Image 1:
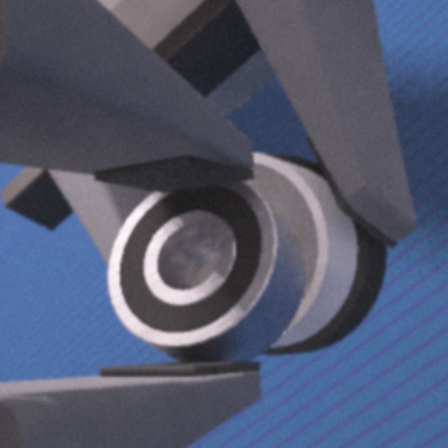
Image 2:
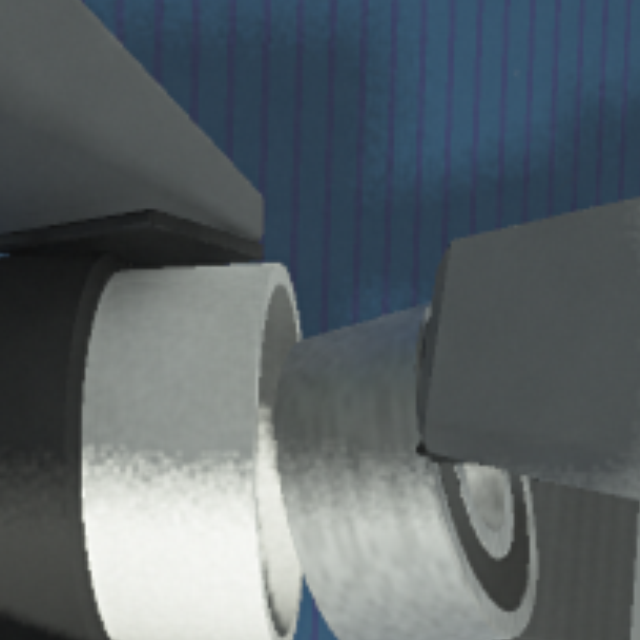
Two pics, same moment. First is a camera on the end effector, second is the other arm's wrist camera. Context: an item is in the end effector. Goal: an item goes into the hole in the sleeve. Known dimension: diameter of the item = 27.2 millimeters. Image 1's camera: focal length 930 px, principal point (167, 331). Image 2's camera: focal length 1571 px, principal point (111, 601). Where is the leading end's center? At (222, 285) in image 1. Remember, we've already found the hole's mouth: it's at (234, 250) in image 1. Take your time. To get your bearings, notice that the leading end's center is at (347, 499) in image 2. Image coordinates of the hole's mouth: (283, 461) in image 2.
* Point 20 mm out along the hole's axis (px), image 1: (169, 242)
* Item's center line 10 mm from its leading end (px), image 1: (193, 261)
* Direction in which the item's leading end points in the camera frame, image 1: [0.47, 0.31, 0.82]
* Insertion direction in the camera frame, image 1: [0.52, -0.01, 0.85]
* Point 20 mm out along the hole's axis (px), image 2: (541, 457)
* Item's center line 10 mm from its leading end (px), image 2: (463, 472)
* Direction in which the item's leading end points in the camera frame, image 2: [-0.85, 0.18, 0.49]
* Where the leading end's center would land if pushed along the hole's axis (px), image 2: (291, 500)
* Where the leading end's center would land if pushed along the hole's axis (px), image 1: (236, 286)
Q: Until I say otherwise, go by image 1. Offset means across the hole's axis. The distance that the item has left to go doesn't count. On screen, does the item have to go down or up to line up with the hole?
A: Up
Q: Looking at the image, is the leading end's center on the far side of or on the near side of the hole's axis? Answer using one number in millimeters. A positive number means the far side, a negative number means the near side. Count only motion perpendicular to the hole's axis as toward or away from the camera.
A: -0.8
